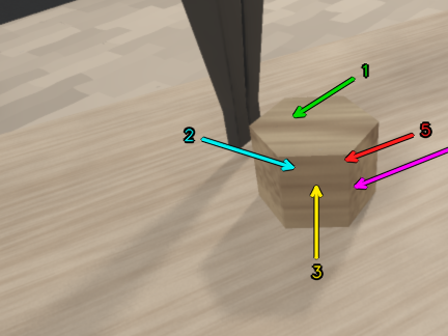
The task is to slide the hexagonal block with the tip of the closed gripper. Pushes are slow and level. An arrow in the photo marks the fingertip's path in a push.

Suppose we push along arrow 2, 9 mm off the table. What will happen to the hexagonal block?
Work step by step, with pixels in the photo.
The push goes from [203, 139] to [292, 167].
In the photo, it goes mostly right.
The center of mass is at [315, 160]. Projected to the push's height, it's at [316, 175].
The push's line passes through the center of mass.
Pushing right, through the center of mass, slides it with almost no turn.
Answer: It slides along with almost no turn.
